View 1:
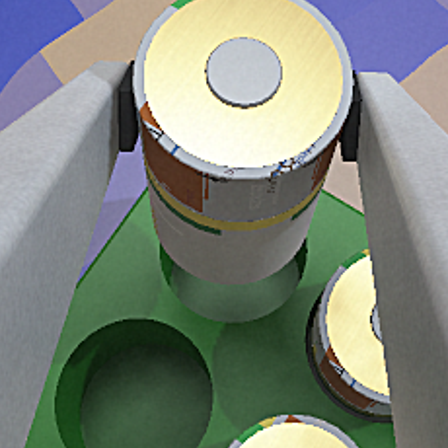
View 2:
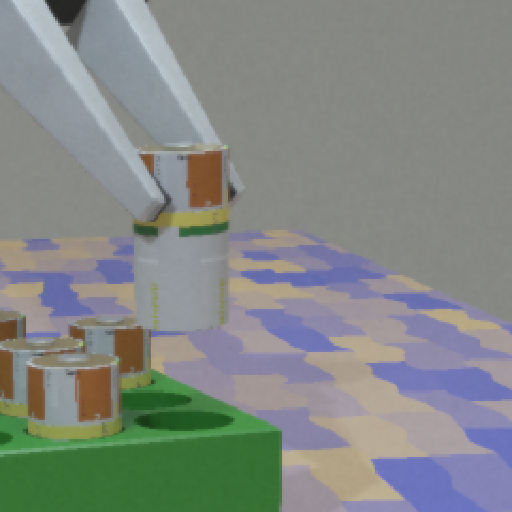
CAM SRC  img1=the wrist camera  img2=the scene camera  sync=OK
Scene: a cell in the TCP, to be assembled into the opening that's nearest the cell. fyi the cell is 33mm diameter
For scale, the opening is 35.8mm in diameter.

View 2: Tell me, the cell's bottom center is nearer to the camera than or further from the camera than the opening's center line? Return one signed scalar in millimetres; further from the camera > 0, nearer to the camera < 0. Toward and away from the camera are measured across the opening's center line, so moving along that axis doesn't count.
0
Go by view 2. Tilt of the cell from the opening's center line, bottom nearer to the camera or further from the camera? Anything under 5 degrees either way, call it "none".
none
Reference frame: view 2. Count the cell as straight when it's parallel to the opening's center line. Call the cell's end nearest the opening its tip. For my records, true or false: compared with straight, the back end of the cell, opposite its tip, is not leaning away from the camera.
True
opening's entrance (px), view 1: (233, 247)
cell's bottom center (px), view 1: (231, 206)
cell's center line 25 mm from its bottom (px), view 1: (235, 162)
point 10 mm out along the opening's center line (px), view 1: (232, 236)
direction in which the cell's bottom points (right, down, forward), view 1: [-0.05, 0.45, 0.89]
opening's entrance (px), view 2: (183, 420)
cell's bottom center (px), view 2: (182, 322)
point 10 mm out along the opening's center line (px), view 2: (183, 392)
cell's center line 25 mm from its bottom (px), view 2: (181, 252)
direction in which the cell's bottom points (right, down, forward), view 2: [0.05, 0.96, 0.29]
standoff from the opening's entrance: 35 mm
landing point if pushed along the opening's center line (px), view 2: (182, 420)
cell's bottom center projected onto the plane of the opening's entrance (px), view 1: (233, 250)
